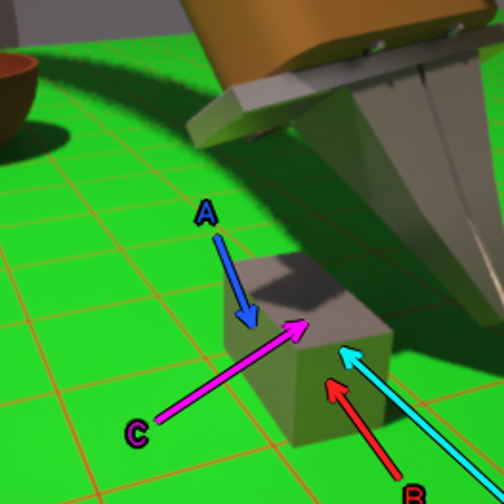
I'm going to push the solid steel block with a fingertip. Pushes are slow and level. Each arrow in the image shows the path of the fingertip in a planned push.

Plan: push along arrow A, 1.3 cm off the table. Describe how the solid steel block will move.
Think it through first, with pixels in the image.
The push goes from [217, 237] to [252, 324].
In the image, it goes mostly down.
The center of mass is at [298, 340].
The push's line passes left of the center of mass.
Pushing down, left of the center of mass, turns it counterclockwise.
Answer: It slides, and turns counterclockwise by about 20° (seen from above).
